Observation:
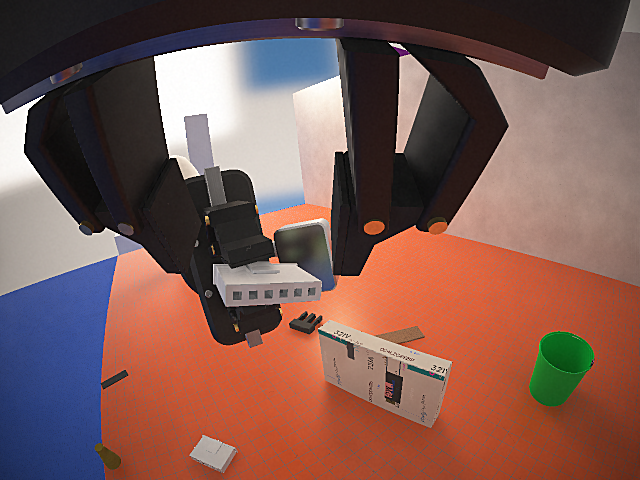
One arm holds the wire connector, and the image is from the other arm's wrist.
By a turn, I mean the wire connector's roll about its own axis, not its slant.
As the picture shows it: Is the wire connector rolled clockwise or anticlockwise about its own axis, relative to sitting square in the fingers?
Clockwise
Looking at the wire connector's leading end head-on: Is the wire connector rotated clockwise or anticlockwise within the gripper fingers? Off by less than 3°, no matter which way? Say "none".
Clockwise
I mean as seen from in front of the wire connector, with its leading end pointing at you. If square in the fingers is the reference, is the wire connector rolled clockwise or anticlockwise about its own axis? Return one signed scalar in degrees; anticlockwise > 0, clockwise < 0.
-15
